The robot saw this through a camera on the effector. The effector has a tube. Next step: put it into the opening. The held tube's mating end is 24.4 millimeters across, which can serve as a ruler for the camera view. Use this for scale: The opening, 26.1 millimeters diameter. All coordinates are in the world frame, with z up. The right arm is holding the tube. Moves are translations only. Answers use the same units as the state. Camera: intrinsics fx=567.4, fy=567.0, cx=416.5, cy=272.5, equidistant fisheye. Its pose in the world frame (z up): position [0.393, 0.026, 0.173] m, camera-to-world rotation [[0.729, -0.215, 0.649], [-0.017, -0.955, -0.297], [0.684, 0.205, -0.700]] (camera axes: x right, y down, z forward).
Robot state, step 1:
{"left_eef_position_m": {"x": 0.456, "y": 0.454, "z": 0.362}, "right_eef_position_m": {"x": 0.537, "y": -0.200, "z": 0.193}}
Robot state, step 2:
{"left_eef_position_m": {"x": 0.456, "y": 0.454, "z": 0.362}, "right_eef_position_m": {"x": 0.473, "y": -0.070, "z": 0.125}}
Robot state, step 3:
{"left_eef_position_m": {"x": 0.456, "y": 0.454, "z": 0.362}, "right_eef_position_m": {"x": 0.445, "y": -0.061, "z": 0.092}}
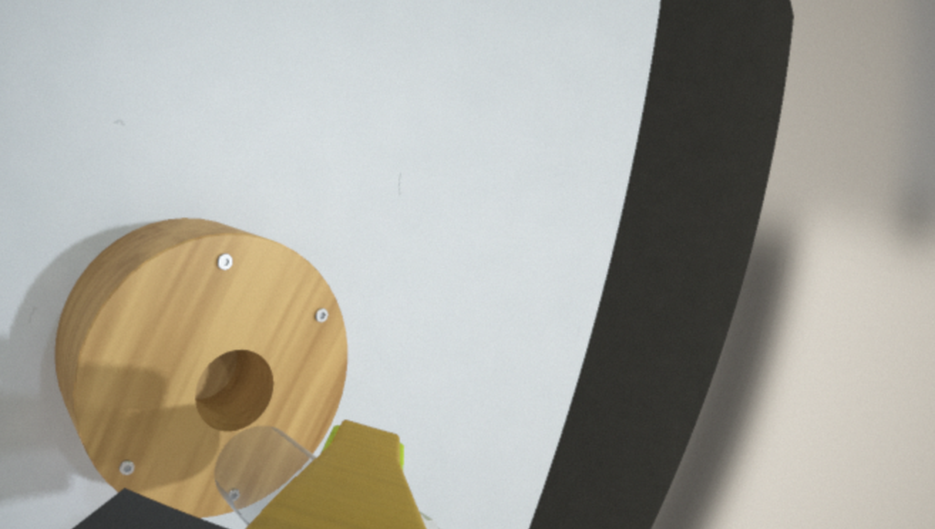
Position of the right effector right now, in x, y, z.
{"x": 0.445, "y": -0.061, "z": 0.092}
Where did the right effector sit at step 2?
{"x": 0.473, "y": -0.070, "z": 0.125}
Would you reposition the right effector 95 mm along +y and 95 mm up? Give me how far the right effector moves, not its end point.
{"x": 0.000, "y": 0.095, "z": 0.095}
